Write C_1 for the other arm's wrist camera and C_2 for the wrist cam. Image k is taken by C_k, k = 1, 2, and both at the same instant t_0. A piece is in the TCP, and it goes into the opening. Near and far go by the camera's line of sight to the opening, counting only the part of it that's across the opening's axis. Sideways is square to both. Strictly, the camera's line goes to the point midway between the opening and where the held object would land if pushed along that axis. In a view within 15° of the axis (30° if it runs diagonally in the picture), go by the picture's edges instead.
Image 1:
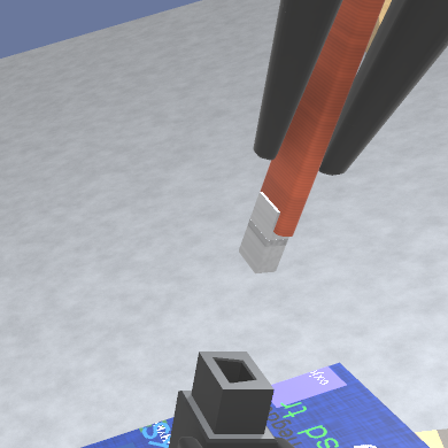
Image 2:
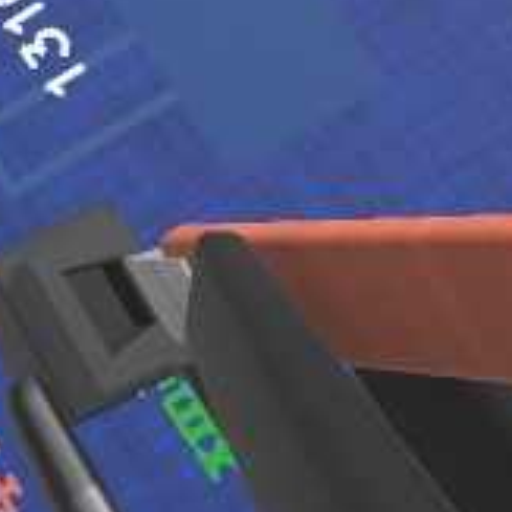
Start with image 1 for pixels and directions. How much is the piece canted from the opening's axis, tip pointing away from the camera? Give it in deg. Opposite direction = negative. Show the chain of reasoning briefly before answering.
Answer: If it were straight, the piece would be seen about 66° from end-on
It's seen about 62° from end-on
Its rear end leans 66 - 62 = 4° nearer to the camera, so its tip points further from the camera
Final answer: 4

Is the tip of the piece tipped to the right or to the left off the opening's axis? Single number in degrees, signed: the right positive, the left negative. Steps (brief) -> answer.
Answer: Tip at x=257, y=263
30 mm back along its center line: x=332, y=62
If it were straight, that would be at x=300, y=53
The difference has a component of 33.2 px to the right
At about 8.78 px/mm, that's 33.2 / 8.78 = 3.8 mm
Its rear end leans asin(3.8 / 30) = 7° that way, so its tip points to the left
Final answer: -7
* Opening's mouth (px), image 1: x=235, y=369
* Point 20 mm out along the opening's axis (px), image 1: x=259, y=250
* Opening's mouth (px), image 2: x=112, y=303
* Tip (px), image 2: x=168, y=287
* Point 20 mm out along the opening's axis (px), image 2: x=174, y=283
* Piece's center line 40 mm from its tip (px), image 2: x=464, y=298
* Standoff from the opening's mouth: 18.0 mm
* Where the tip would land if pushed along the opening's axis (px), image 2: x=113, y=304
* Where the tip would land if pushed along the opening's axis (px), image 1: x=235, y=370
